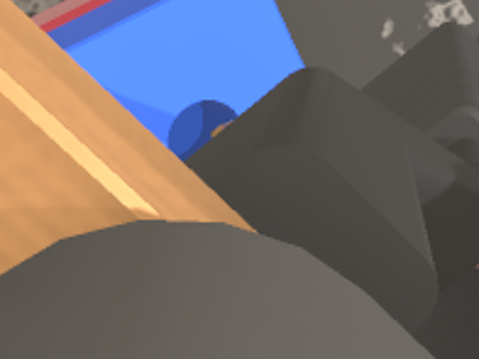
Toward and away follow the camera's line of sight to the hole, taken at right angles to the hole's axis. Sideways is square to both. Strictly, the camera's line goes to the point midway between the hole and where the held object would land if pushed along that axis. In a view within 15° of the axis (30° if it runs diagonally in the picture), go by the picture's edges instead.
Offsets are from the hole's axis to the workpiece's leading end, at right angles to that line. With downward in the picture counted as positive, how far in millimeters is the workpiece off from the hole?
-1.2 mm
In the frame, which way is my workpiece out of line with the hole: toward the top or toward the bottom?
top
